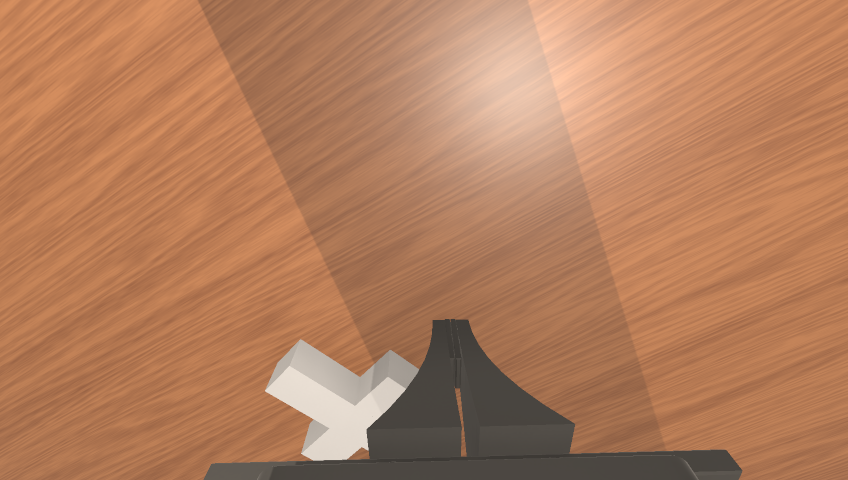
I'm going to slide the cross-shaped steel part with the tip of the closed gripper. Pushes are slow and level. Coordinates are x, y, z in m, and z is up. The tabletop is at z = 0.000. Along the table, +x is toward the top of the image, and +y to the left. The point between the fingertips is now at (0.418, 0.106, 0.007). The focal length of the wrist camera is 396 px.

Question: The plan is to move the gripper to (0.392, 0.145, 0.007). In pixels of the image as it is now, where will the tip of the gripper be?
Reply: (349, 385)

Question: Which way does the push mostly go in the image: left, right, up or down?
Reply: left

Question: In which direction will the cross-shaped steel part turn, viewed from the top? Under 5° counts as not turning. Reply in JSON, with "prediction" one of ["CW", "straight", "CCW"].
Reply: {"prediction": "CCW"}

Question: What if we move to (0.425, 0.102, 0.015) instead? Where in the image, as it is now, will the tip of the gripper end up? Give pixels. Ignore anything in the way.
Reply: (464, 329)

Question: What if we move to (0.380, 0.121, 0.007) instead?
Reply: (411, 405)
